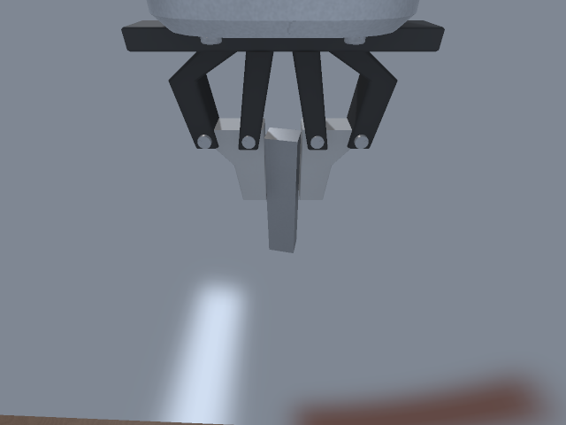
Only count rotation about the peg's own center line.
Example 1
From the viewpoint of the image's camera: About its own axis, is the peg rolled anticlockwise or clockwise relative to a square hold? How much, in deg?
clockwise, 11.6°
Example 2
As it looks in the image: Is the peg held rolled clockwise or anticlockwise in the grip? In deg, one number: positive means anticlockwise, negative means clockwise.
-11.6
